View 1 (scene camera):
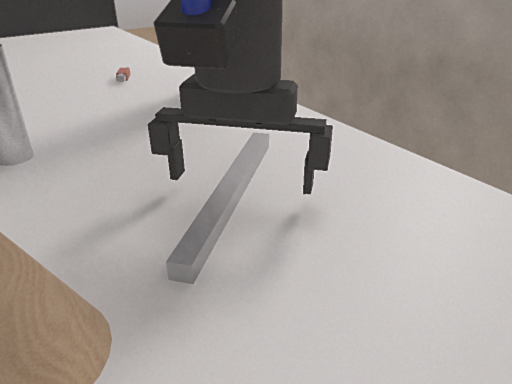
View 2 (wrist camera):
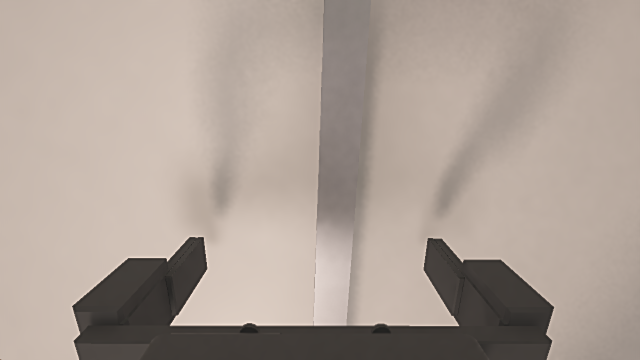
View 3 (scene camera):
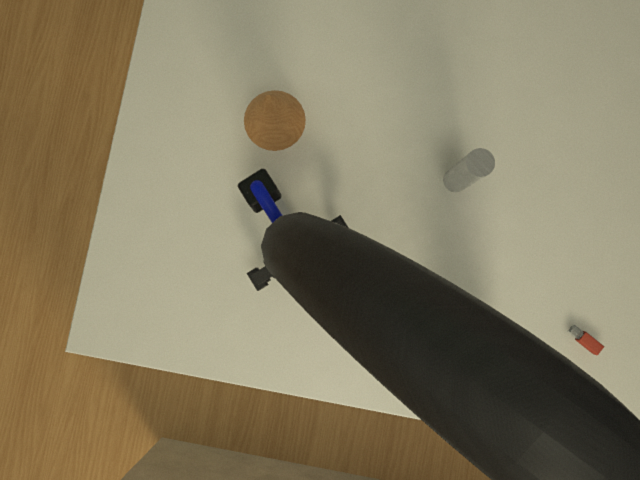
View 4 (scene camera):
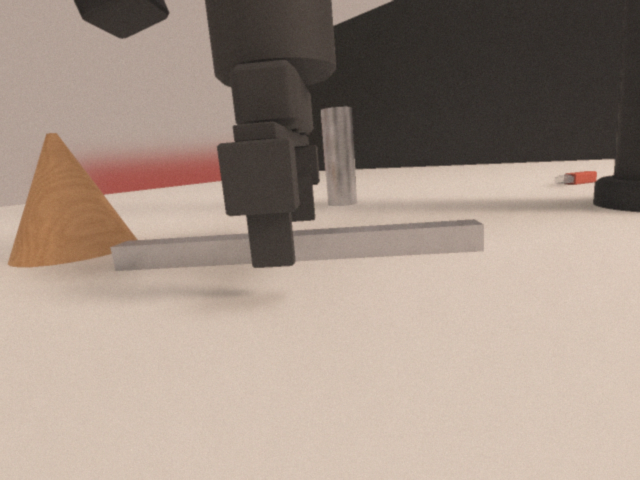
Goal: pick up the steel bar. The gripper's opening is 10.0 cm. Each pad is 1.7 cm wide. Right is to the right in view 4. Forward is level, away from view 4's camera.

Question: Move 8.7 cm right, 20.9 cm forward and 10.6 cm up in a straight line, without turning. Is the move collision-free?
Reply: Yes
